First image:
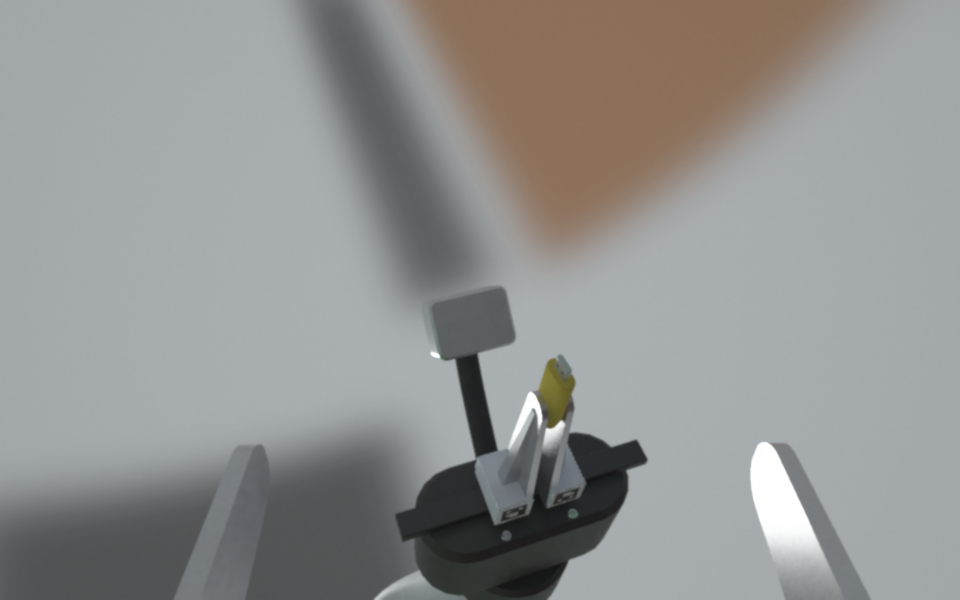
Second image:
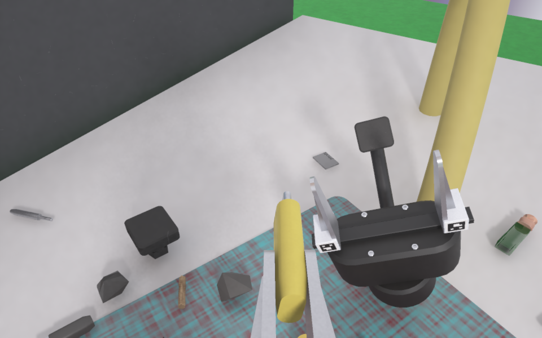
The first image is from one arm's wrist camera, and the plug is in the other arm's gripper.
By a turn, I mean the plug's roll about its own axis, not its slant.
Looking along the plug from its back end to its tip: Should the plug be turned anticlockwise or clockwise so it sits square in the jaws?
anticlockwise
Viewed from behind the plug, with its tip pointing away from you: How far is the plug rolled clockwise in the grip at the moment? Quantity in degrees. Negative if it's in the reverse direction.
7
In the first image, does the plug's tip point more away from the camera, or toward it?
toward
